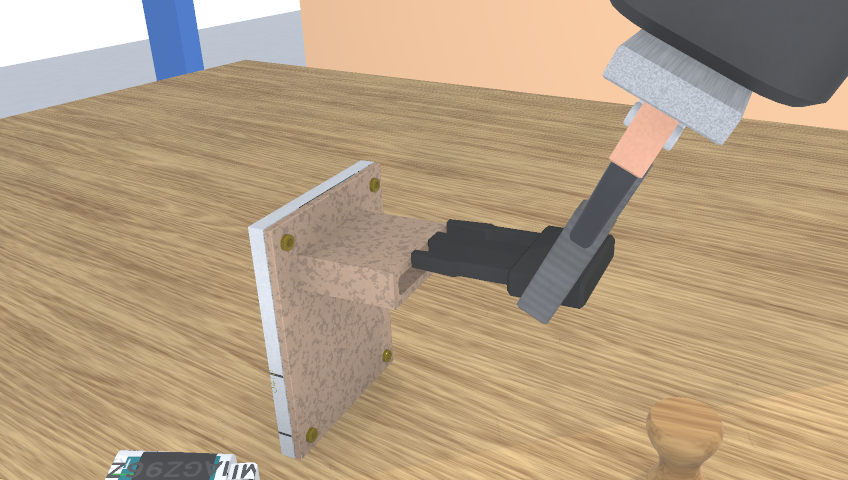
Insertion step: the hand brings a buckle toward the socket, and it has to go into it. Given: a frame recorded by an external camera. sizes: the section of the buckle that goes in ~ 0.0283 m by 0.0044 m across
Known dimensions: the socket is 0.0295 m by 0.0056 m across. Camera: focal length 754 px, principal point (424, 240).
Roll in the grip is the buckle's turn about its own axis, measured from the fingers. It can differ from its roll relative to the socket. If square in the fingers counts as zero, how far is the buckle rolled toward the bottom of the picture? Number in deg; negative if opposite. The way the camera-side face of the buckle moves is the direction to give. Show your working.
Across its leading end, its midline runs from (431, 235) to (432, 249)
Square in the fingers, that would run from (431, 235) to (432, 249)
So it's rolled about 0°
Final answer: 0
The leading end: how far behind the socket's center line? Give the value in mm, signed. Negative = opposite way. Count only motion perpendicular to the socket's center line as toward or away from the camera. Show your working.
Leading end at (431, 242), socket at (423, 264)
Gap along the axis ≈ 1.1 mm
Pushed straight in, it lands at (428, 241)
Its miss has a component of 0.9 px away from the viewer
Scale that way ≈ 1.47 px/mm
Offset = 0.9 / 1.47 = 0.6 mm
Final answer: 0.6
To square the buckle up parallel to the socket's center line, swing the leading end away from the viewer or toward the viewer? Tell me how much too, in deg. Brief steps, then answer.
If it were straight, the buckle would be seen about 66° from end-on
It's seen about 66° from end-on
Its rear end leans 66 - 66 = 0°
Final answer: 0°
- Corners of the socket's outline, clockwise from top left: (398, 277), (445, 235), (445, 252), (399, 296)
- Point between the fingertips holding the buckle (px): (560, 273)
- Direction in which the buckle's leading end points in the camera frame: [-0.90, -0.15, 0.42]
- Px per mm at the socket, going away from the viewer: 1.5
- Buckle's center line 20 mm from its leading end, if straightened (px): (498, 253)
